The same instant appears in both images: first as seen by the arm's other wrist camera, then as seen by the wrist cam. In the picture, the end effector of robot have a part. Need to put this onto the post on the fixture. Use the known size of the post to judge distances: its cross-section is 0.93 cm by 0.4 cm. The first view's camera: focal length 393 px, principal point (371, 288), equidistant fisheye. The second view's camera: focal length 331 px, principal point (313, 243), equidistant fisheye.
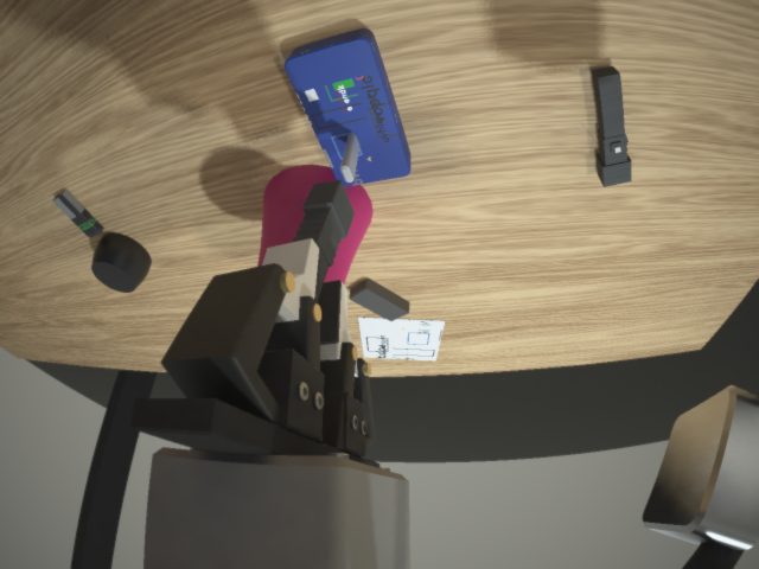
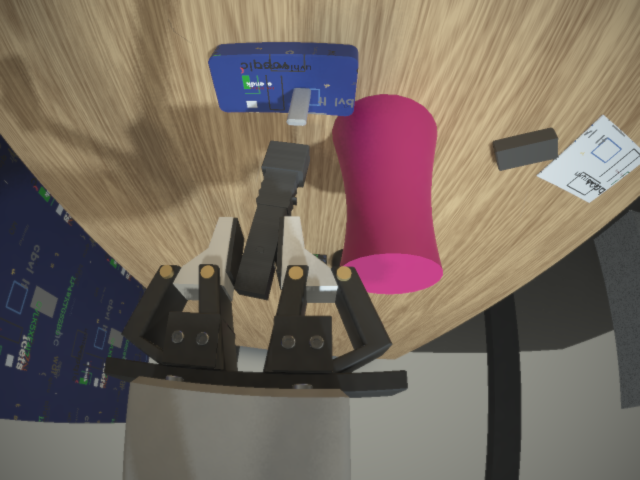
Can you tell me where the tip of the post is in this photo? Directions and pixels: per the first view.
(346, 175)

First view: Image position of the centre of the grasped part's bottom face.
(334, 199)

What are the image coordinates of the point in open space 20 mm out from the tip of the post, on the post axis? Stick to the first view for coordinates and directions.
(340, 207)

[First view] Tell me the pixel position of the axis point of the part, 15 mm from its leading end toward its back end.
(324, 223)

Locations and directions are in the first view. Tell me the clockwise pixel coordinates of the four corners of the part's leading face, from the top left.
(312, 183), (341, 179), (355, 214), (327, 217)

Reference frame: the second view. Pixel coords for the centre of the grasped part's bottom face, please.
(290, 151)

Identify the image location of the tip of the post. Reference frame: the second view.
(296, 123)

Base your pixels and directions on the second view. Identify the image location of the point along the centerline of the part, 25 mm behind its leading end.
(276, 197)

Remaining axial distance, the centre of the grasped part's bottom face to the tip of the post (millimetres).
15.3 mm

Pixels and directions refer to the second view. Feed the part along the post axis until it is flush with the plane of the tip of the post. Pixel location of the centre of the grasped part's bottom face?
(294, 128)

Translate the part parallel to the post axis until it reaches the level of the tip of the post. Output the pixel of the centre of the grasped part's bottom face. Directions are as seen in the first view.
(339, 175)

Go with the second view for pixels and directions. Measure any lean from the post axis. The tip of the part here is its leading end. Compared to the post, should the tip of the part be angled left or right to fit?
Left.

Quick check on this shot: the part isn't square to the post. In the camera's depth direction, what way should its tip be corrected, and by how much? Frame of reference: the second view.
Away from the camera, 5°

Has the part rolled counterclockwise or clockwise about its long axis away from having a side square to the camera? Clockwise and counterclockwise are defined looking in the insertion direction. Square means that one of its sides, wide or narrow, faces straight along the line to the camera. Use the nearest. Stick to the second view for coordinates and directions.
counterclockwise

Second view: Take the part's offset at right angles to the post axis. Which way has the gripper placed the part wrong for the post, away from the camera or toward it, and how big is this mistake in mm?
Away from the camera, 3.0 mm.
